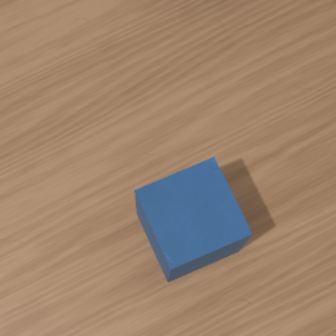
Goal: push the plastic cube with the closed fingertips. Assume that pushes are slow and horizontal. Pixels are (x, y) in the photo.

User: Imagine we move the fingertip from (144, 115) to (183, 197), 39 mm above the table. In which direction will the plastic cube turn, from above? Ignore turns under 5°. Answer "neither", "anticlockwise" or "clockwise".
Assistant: neither
